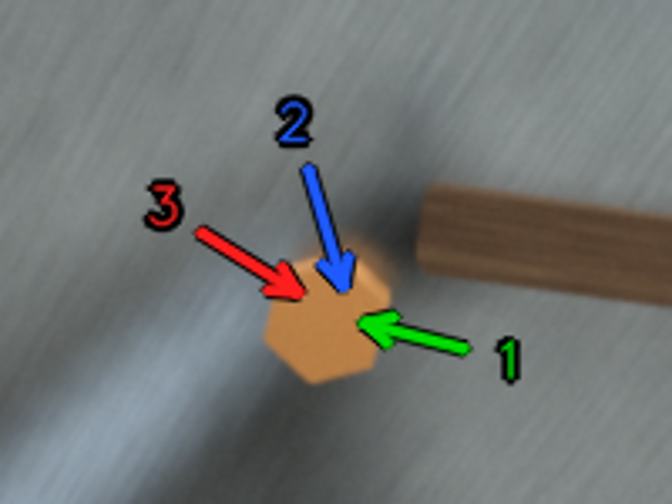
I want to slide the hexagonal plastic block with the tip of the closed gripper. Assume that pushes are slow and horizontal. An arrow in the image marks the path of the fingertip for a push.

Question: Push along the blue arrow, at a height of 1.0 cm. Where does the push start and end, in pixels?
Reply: From (308, 169) to (343, 286)

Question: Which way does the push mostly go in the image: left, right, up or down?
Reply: down

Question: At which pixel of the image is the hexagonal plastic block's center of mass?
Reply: (329, 314)

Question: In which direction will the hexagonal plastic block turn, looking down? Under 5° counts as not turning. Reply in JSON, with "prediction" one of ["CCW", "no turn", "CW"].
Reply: {"prediction": "CW"}
